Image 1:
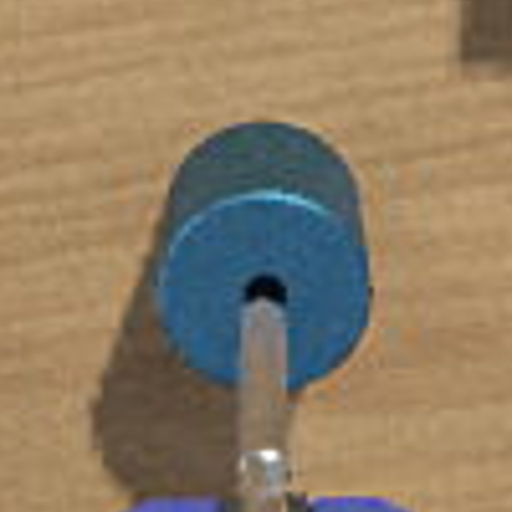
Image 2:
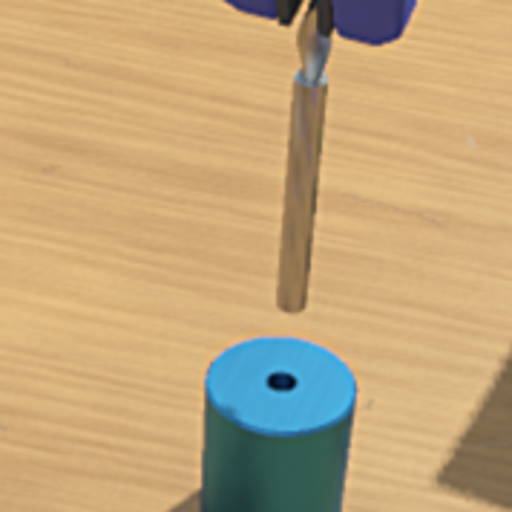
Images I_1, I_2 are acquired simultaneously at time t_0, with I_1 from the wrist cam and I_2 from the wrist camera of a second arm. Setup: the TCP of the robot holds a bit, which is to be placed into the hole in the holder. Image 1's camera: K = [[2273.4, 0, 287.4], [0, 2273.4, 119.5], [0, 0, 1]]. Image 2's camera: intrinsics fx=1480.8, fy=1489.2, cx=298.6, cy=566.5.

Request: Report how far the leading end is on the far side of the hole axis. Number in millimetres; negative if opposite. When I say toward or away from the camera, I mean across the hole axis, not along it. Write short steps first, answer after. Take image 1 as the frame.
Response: Image 1: leading end at (262, 319), hole at (265, 296)
Image 2: leading end at (290, 306), hole at (281, 382)
Let g be the gap along the axis, d the offset away from image 1's camera, and s the offset to the right in image 1
s ≈ -0.2 mm
In image 1 it looks 1.7 mm out along the axis: 0.36 g + 0.93 d = 1.7
In image 2 it looks 7.9 mm out along the axis: 0.77 g - 0.6 d - 0.2 s = 7.9
Solving: g = 8.9 mm, d = -1.6 mm
Final answer: -1.6
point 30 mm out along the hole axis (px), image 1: (267, 464)
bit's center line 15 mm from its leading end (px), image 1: (263, 402)
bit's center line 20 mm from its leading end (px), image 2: (305, 135)
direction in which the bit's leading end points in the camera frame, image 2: [-0.08, 0.68, 0.72]
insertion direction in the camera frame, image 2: [-0.08, 0.68, 0.72]
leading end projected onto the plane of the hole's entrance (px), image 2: (285, 372)
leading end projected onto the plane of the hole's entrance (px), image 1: (261, 276)
